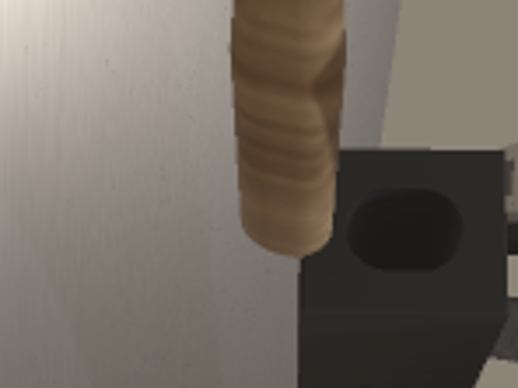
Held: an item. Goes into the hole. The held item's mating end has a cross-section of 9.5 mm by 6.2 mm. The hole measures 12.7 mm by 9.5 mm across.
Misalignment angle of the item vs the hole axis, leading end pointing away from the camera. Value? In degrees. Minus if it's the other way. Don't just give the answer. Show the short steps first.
If it were straight, the item would be seen about 22° from end-on
It's seen about 25° from end-on
Its rear end leans 25 - 22 = 3° further from the camera, so its leading end points nearer to the camera
Answer: -3
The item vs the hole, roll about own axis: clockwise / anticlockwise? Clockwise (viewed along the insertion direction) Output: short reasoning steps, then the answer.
Across its leading end, its midline runs from (260, 232) to (312, 245)
Matched to the hole, that would run from (259, 238) to (313, 239)
So it's rolled about 15° clockwise
Answer: clockwise
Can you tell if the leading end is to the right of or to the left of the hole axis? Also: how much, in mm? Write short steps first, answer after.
Leading end at (286, 239), hole at (404, 229)
Gap along the axis ≈ 1.7 mm
Pushed straight in, it lands at (286, 245)
Its miss has a component of 115.8 px to the left
Scale that way ≈ 9.36 px/mm
Offset = 115.8 / 9.36 = 12.4 mm
Answer: left, 12.4 mm
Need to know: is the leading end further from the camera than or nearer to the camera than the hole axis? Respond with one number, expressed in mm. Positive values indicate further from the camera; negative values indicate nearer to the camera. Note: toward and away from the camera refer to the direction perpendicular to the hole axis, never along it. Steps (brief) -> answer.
Leading end at (286, 239), hole at (404, 229)
Gap along the axis ≈ 1.7 mm
Pushed straight in, it lands at (286, 245)
Its miss has a component of 29.3 px nearer to the camera
Scale that way ≈ 8.82 px/mm
Offset = 29.3 / 8.82 = 3.3 mm
Answer: -3.3
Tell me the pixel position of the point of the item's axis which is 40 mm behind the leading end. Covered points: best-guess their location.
(288, 18)
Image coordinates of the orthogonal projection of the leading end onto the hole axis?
(406, 223)
